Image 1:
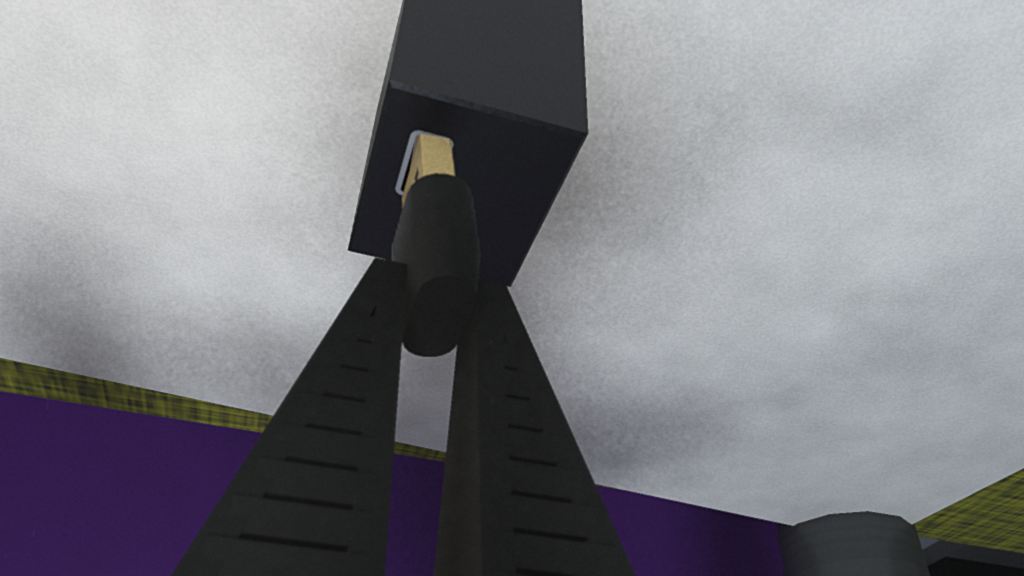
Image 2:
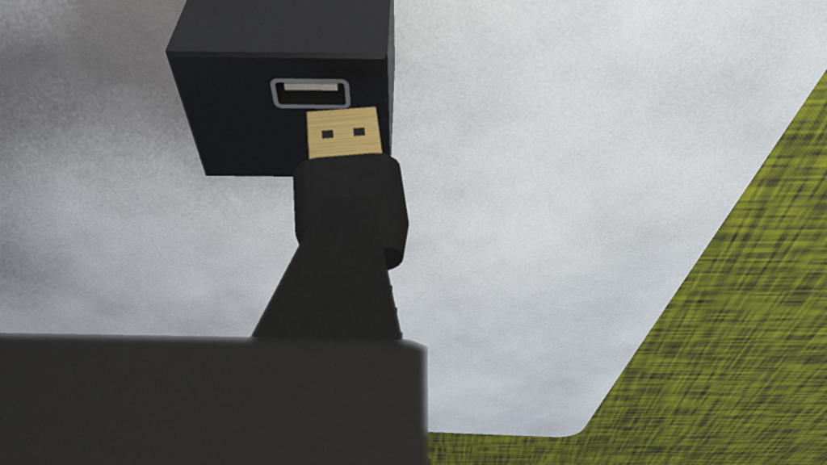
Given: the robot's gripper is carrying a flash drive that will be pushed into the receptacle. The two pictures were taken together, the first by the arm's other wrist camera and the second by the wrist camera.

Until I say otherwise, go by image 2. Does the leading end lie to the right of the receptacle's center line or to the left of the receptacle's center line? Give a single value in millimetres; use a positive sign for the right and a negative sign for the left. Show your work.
Leading end at (341, 117), receptacle at (310, 93)
Gap along the axis ≈ 7.0 mm
Pushed straight in, it lands at (344, 92)
Its miss has a component of 33.2 px to the right
Scale that way ≈ 5.56 px/mm
Offset = 33.2 / 5.56 = 6.0 mm
So: 6.0
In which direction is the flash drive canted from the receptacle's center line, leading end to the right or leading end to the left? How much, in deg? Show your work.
Leading end at (341, 117)
10 mm back along its center line: (346, 161)
If it were straight, that would be at (337, 156)
The difference has a component of 9.5 px to the right
At about 6.07 px/mm, that's 9.5 / 6.07 = 1.6 mm
Its rear end leans asin(1.6 / 10) = 9° that way, so its leading end points to the left
So: left, 9°
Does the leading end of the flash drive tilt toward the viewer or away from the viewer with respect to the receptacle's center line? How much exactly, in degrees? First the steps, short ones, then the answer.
If it were straight, the flash drive would be seen about 40° from end-on
It's seen about 46° from end-on
Its rear end leans 46 - 40 = 6° away from the viewer, so its leading end points toward the viewer
So: toward, 6°
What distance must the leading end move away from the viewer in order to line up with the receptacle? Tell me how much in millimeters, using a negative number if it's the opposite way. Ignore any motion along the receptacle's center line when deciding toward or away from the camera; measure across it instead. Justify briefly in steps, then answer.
Image 2: leading end at (341, 117), receptacle at (310, 93)
Image 1: leading end at (425, 169), receptacle at (423, 167)
Let g be the gap along the axis, d the offset away from image 2's camera, and s the offset to the right in image 2
s ≈ 6.0 mm
In image 2 it looks 2.9 mm out along the axis: 0.63 g + 0.78 d - 0.03 s = 2.9
In image 1 it looks 0.4 mm across the axis (right is positive): 0.95 d + 0.32 s = 0.4
Solving: g = 6.9 mm, d = -1.6 mm
So: 1.6
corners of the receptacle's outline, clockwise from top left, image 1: (416, 133), (448, 142), (429, 198), (399, 190)
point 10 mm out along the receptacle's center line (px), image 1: (417, 212)
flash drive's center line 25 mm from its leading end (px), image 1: (436, 290)
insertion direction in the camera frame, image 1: [0.03, -0.77, 0.63]
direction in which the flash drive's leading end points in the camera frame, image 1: [-0.12, -0.70, 0.70]
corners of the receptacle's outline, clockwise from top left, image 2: (274, 82), (344, 82), (346, 105), (278, 104)
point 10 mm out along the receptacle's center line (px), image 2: (304, 130)
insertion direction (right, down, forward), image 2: [0.01, -0.76, 0.65]
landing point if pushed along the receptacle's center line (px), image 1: (430, 137)
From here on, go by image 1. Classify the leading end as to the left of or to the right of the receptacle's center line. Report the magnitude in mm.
right, 0.4 mm
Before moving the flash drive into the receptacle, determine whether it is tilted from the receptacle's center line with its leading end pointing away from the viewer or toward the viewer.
away
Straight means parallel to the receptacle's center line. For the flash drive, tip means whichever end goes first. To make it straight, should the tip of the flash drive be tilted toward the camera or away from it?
The tip should be tilted 7° toward the camera.
